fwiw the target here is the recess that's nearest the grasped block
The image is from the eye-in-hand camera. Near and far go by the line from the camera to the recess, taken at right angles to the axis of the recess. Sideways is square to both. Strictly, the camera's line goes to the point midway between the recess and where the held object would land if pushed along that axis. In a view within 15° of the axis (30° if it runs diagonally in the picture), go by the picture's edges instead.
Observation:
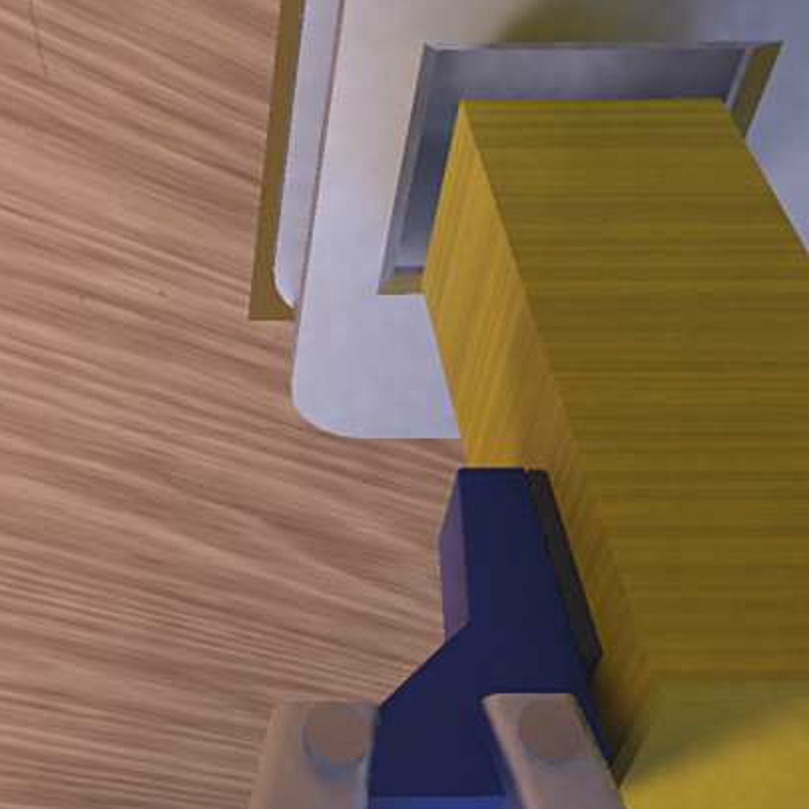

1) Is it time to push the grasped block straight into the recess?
Yes. It's lined up and straight, so push it straight in.
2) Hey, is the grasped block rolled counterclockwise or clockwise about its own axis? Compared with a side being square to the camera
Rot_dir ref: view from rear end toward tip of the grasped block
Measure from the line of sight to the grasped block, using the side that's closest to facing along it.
clockwise
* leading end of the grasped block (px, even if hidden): (560, 191)
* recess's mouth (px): (564, 177)
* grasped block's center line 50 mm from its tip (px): (715, 587)
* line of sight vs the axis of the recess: 45 deg
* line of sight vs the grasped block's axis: 45 deg
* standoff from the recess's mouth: 3 mm
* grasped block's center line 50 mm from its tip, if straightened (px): (718, 587)
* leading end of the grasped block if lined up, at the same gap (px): (570, 193)
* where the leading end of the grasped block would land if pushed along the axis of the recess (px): (554, 175)
